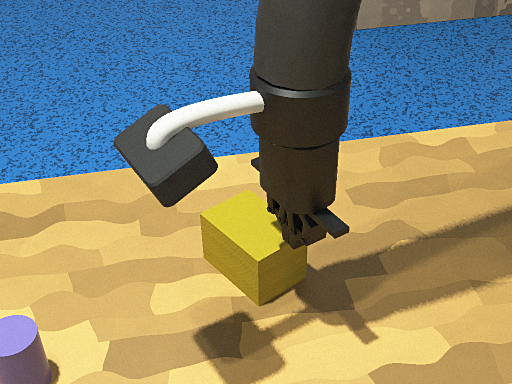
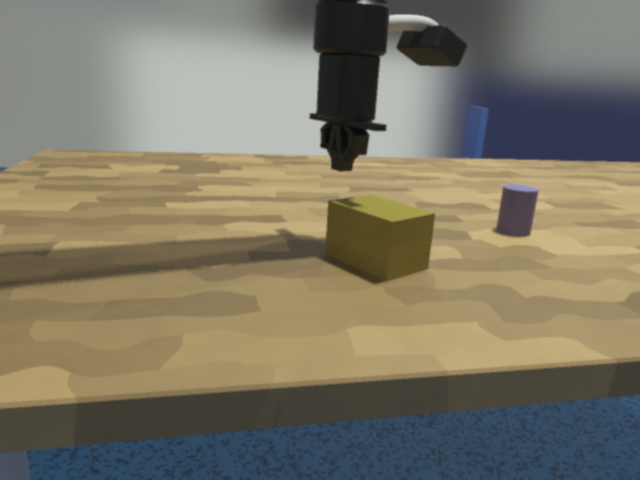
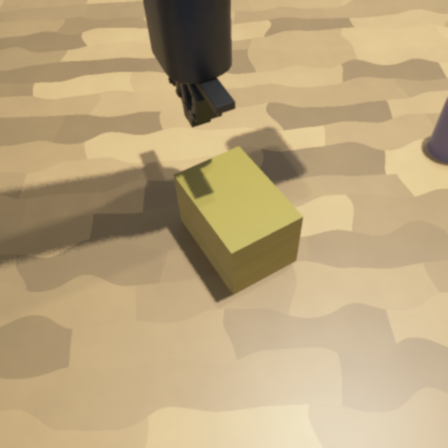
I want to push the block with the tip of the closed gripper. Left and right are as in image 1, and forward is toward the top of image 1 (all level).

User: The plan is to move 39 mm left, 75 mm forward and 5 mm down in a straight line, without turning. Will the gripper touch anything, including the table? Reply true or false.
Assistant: false
